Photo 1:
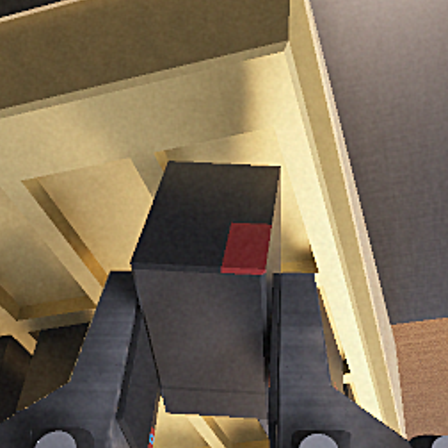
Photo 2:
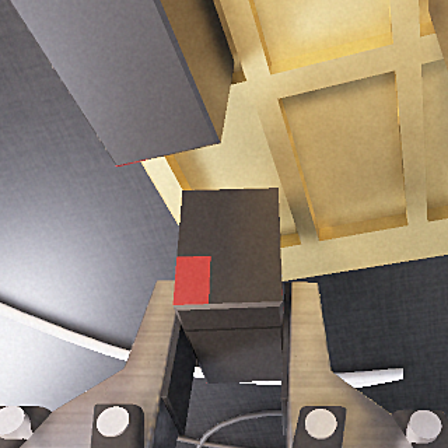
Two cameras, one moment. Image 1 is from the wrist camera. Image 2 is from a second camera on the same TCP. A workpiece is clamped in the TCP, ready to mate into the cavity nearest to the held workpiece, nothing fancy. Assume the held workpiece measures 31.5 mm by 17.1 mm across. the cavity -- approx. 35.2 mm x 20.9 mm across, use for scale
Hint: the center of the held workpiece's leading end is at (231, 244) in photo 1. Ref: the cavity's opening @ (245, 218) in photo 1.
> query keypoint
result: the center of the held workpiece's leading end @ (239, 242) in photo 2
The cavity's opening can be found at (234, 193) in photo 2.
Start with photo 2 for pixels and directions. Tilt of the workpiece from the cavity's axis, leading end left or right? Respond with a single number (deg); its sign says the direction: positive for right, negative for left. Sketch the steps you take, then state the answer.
Leading end at (239, 242)
20 mm back along its center line: (238, 326)
If it were straight, that would be at (231, 319)
The difference has a component of 8.7 px right
At about 5.38 px/mm, that's 8.7 / 5.38 = 1.6 mm
Its tail end leans asin(1.6 / 20) = 5° that way, so its leading end points left
=> -5

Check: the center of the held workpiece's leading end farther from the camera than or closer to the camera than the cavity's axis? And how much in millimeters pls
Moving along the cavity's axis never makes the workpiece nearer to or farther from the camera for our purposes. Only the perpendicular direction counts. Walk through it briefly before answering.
Photo 2: leading end at (239, 242), cavity at (234, 193)
Photo 1: leading end at (231, 244), cavity at (245, 218)
Let g be the gap along the axis, d the offset away from photo 2's camera, and s the offset to the right in photo 2
s ≈ 2.3 mm
In photo 2 it looks 9.5 mm out along the axis: 0.63 g + 0.78 d - 0.01 s = 9.5
In photo 1 it looks 4.5 mm out along the axis: 0.69 g - 0.73 d - 0.06 s = 4.5
Solving: g = 10.6 mm, d = 3.7 mm
=> Farther, 3.7 mm

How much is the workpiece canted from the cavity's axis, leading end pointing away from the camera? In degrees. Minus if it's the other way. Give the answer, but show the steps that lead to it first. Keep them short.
Leading end at (239, 242)
20 mm back along its center line: (238, 326)
If it were straight, that would be at (231, 319)
The difference has a component of 7.3 px farther from the camera
At about 3.16 px/mm, that's 7.3 / 3.16 = 2.3 mm
Its tail end leans asin(2.3 / 20) = 7° that way, so its leading end points closer to the camera
=> -7

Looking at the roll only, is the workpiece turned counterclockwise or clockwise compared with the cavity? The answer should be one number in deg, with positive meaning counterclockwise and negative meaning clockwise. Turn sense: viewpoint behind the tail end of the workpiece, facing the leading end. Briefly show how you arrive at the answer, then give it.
Across its leading end, its midline runs from (201, 244) to (277, 241)
Matched to the cavity, that would run from (203, 250) to (276, 235)
So it's rolled about 14° clockwise
=> -14
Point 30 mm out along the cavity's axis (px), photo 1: (234, 351)
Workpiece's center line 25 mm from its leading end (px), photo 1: (208, 353)
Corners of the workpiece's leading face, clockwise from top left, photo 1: (173, 162), (277, 167), (278, 311), (194, 306)
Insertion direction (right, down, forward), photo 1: [0.01, -0.83, 0.56]
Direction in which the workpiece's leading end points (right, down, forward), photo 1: [0.06, -0.74, 0.67]
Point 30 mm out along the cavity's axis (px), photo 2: (220, 302)
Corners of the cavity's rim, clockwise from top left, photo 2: (149, 129), (254, 104), (301, 244), (219, 258)
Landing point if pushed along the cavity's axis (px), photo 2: (243, 208)
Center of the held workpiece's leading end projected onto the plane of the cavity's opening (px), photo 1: (235, 202)
